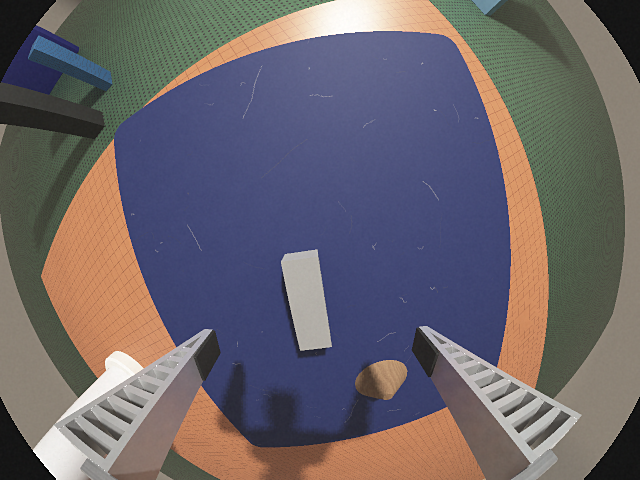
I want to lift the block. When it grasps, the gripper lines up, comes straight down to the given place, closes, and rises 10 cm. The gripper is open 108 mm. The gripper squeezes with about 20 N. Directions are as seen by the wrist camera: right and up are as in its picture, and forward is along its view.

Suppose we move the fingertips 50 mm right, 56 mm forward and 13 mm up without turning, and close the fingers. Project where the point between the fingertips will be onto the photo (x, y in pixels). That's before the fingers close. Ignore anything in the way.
(382, 295)

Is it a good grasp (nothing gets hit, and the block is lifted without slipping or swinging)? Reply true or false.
false

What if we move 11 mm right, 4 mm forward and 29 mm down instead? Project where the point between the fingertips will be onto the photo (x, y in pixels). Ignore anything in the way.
(335, 385)

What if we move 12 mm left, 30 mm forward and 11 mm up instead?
(298, 309)

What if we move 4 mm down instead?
(316, 353)

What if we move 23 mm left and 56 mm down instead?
(280, 418)

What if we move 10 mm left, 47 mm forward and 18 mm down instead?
(303, 339)

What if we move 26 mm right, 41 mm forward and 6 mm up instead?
(353, 311)

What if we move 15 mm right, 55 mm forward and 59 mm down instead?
(335, 376)
